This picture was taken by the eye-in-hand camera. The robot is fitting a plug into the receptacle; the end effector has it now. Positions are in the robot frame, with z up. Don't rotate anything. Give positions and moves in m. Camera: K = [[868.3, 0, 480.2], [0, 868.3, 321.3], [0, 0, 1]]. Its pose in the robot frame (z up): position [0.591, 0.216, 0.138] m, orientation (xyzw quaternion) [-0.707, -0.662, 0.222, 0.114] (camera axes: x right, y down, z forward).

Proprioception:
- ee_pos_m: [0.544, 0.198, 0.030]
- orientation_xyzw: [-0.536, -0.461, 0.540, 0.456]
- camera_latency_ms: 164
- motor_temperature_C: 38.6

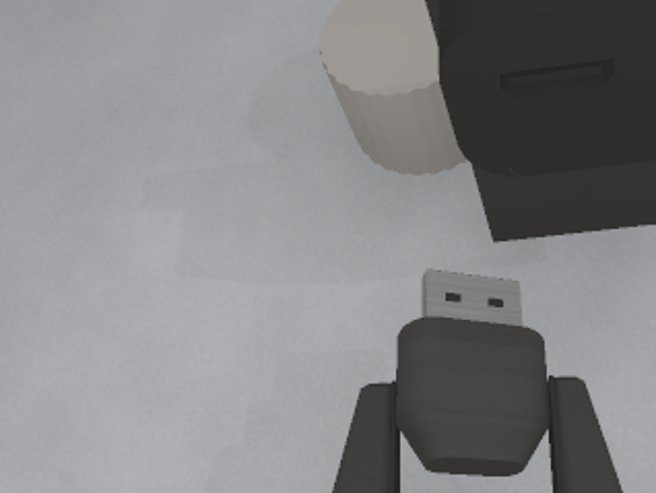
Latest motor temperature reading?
38.6 C
